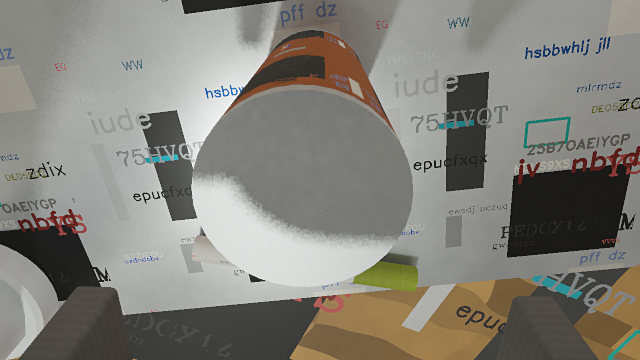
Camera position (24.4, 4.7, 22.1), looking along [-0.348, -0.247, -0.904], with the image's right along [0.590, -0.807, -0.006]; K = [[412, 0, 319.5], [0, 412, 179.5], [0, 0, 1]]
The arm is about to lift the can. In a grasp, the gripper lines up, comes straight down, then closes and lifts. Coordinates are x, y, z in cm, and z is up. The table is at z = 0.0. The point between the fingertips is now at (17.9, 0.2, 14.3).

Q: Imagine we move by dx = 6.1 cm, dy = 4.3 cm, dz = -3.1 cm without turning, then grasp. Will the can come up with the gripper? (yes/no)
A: no

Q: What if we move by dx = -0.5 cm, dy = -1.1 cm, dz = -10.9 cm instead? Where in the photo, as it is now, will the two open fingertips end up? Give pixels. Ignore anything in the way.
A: (234, 179) and (424, 184)

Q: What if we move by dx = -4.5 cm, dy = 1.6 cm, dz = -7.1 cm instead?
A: (119, 251) and (337, 255)
